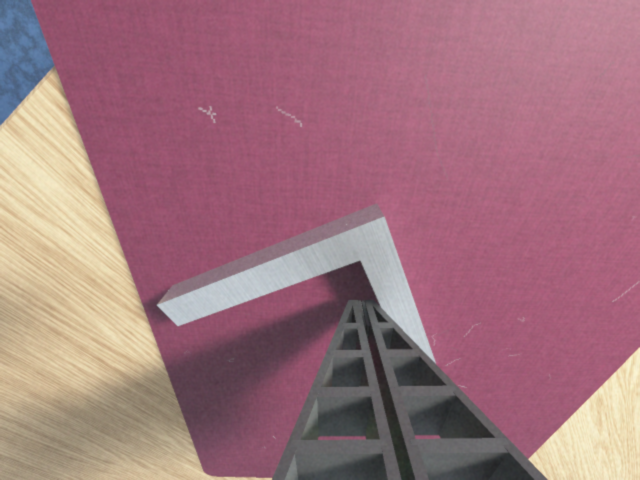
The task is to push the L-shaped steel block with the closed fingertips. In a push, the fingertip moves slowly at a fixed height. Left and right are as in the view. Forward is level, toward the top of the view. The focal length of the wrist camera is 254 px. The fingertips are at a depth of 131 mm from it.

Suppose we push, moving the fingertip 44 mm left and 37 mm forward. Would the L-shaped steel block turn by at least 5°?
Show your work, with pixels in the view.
The push goes from (360, 307) to (269, 245).
In the view, it goes mostly left.
The center of mass is at (340, 296).
The push's line passes through the center of mass.
Pushing left, through the center of mass, slides it with almost no turn.
Answer: No
